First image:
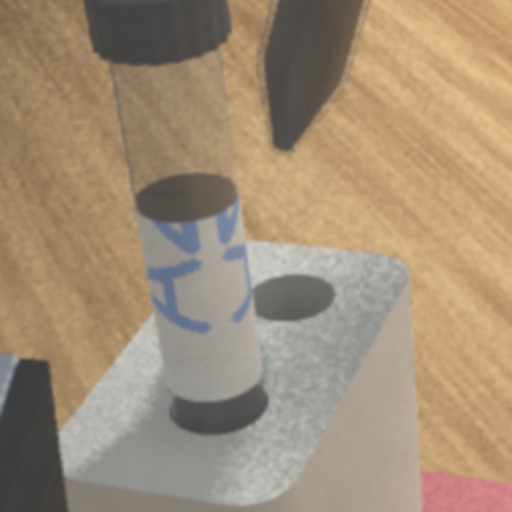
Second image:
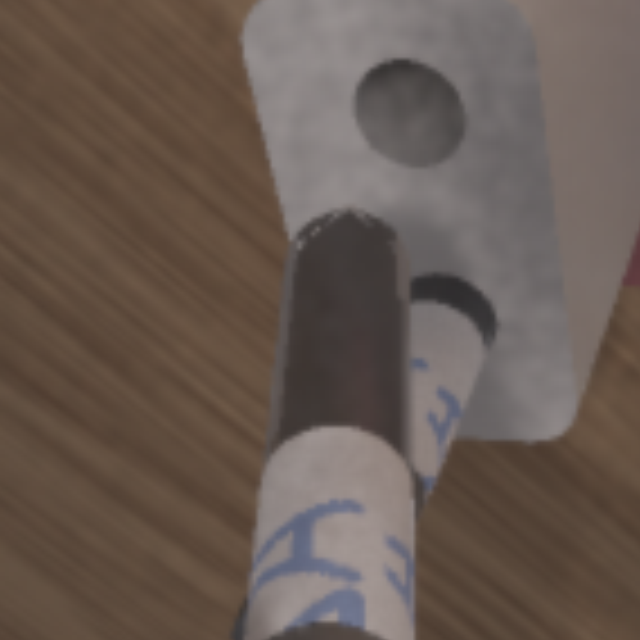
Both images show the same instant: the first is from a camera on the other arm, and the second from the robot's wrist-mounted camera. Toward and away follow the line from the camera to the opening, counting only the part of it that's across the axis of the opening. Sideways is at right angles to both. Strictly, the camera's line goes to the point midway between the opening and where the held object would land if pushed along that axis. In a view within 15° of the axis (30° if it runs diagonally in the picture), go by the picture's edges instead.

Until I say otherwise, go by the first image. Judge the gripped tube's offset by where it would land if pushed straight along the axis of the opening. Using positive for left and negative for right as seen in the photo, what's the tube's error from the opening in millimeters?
-1.0 mm
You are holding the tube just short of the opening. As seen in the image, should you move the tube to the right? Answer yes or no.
No
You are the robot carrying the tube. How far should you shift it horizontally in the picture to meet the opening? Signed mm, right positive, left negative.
-1.0 mm
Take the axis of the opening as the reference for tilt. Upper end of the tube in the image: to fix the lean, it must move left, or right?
left
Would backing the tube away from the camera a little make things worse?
Yes
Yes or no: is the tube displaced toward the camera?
No
